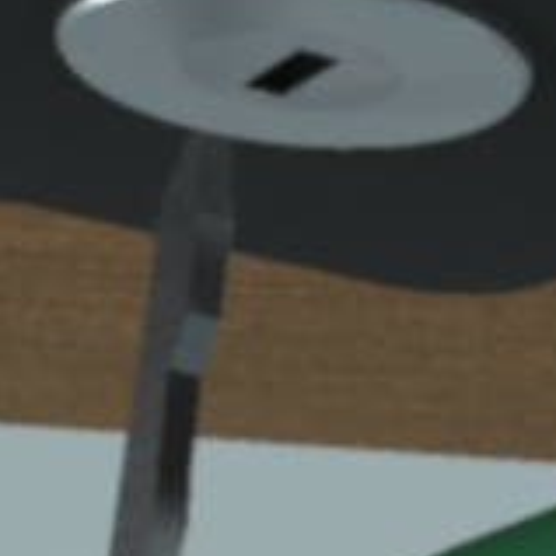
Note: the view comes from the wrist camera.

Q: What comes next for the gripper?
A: Swing the held key's tail end 5.0 degrees away from the camera, pivoting on its leading end. Shift the held key 5 mm right and 6 mm towards the camera. Then push it straight in.
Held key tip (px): (208, 139)
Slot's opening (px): (290, 73)
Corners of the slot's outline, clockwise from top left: (240, 85), (299, 48), (342, 59), (281, 96)
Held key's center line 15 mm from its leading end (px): (175, 367)
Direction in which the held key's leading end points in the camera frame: [0.14, -0.98, 0.10]
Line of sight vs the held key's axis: 67.8 degrees
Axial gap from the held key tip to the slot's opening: 3 mm
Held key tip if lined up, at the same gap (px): (285, 115)
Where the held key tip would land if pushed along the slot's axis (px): (213, 99)
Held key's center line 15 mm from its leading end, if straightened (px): (180, 373)
